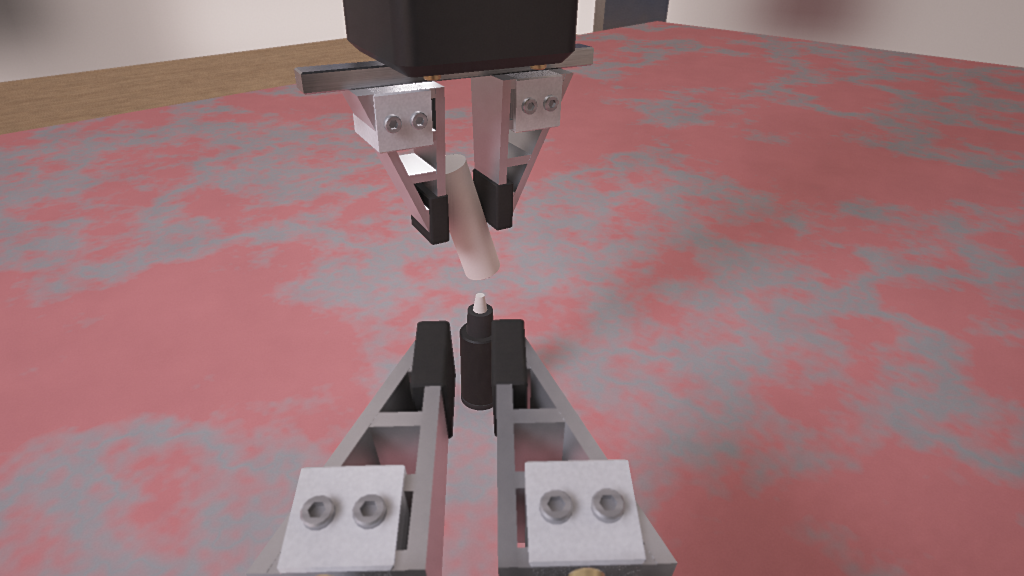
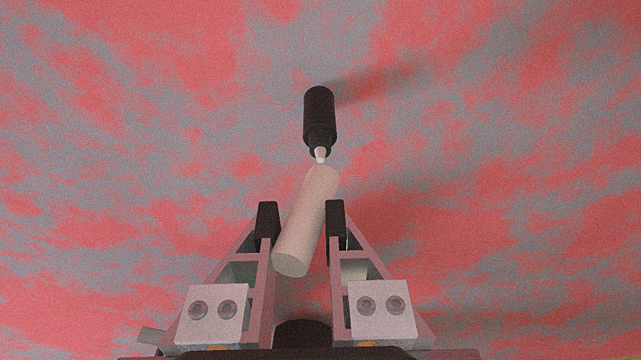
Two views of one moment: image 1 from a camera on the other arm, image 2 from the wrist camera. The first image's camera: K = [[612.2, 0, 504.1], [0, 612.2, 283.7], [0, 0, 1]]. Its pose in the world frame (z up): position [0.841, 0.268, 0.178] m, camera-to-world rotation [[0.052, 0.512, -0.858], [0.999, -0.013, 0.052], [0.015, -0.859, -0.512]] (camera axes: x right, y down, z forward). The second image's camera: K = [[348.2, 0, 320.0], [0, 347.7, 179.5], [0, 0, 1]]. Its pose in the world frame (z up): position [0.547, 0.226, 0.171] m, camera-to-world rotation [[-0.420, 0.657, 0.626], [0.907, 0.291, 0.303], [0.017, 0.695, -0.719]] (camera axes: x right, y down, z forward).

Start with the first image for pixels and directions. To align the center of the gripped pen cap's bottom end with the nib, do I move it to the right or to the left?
Left

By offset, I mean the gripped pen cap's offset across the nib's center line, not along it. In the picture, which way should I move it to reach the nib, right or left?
left

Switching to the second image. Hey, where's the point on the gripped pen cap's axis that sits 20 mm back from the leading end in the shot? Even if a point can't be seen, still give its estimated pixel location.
(310, 210)

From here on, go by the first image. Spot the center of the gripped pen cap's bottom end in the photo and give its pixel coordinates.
(482, 269)

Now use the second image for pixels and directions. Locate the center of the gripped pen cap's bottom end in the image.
(324, 176)

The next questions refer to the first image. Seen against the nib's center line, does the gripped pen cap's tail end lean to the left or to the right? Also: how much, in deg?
16° left

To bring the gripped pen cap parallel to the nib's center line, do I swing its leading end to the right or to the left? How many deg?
16° left

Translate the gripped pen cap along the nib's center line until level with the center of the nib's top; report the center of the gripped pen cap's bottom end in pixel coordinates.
(482, 293)

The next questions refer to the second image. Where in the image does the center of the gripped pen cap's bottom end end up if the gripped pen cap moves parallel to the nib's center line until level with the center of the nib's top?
(323, 159)

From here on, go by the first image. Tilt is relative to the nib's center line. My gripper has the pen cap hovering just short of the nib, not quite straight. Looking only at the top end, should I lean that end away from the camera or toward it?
Away from the camera.

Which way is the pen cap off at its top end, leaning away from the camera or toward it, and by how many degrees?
Toward the camera, 7°

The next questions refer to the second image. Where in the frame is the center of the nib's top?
(320, 160)

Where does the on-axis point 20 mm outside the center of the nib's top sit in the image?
(321, 192)

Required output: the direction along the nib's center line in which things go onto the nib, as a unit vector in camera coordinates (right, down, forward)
[-0.02, -0.70, 0.72]

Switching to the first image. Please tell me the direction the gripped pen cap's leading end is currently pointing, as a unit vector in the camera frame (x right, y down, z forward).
[0.25, 0.76, 0.60]

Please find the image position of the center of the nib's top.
(480, 295)

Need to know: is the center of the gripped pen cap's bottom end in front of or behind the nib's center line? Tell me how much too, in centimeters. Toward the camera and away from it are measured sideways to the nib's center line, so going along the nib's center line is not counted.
0.10 cm behind

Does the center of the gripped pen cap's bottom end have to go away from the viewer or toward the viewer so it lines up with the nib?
Toward

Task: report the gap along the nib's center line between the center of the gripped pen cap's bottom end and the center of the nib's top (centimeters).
1.11

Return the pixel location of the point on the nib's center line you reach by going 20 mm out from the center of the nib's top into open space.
(479, 249)

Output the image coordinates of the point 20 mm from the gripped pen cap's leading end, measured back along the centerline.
(467, 226)

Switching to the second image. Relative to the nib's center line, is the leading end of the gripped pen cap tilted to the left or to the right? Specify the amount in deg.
17° right

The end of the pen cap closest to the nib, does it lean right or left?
It leans right.
